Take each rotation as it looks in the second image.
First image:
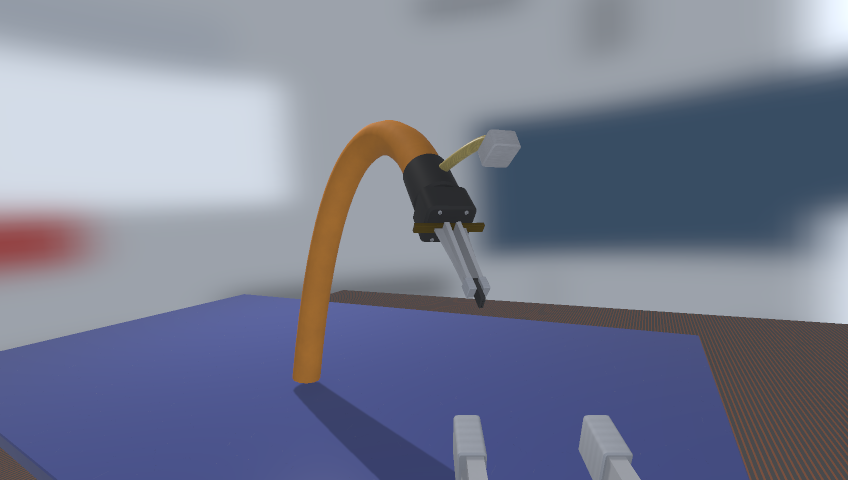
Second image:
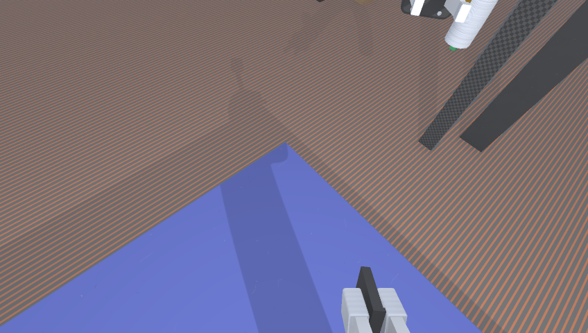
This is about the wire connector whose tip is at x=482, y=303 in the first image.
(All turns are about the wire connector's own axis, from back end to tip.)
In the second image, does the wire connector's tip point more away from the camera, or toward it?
Away
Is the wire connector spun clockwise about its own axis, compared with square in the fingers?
Yes
